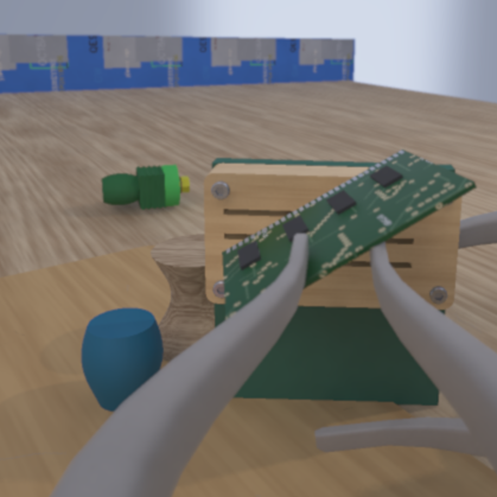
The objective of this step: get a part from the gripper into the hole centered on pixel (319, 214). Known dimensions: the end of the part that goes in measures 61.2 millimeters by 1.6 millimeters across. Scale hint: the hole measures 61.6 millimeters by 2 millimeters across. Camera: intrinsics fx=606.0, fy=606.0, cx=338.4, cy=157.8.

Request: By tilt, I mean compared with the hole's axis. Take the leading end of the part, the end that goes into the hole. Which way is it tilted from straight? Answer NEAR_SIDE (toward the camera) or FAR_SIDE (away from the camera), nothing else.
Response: FAR_SIDE
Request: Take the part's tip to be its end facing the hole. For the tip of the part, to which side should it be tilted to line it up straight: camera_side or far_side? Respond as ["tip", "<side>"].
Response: ["tip", "camera_side"]
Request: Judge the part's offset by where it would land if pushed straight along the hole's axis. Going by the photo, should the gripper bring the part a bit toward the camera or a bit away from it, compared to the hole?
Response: A bit away from the camera, 8.4 mm.
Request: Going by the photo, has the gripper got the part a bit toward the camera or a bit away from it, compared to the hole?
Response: A bit toward the camera, 8.4 mm.
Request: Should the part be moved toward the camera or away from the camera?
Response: away from the camera
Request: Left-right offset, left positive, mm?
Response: 1.8 mm
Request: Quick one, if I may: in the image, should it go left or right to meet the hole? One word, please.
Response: right
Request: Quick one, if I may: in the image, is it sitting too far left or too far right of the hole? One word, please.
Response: left
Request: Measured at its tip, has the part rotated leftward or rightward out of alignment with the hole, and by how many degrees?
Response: Leftward, 11°
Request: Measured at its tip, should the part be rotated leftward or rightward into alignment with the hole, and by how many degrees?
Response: Rightward, 11°
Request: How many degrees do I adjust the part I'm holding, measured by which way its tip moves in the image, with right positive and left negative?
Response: 11°
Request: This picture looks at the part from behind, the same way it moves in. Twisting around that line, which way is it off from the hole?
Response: Counterclockwise.
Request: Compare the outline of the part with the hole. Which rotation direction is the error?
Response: Counterclockwise
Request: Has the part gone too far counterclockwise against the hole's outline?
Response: Yes
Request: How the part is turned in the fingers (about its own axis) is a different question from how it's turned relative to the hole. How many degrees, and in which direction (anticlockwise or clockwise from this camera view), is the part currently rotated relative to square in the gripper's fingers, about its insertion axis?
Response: 28°, anticlockwise
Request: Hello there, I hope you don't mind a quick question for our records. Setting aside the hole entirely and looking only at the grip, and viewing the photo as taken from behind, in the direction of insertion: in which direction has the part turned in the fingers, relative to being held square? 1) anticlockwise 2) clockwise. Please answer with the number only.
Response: 1
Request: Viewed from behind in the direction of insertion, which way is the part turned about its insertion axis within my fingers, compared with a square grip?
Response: Anticlockwise
